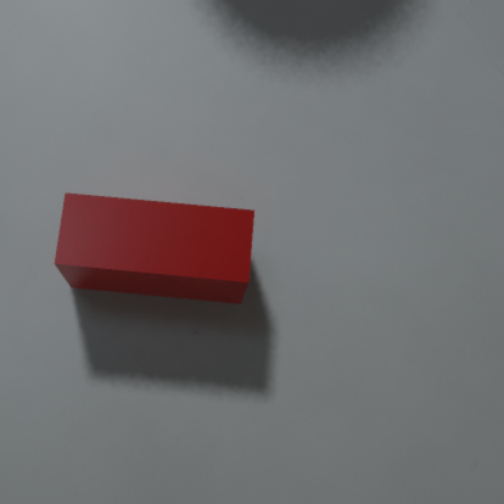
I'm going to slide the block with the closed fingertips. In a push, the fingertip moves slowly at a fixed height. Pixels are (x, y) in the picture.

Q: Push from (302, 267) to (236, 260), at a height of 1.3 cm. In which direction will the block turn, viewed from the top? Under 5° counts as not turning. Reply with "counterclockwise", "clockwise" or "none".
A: none
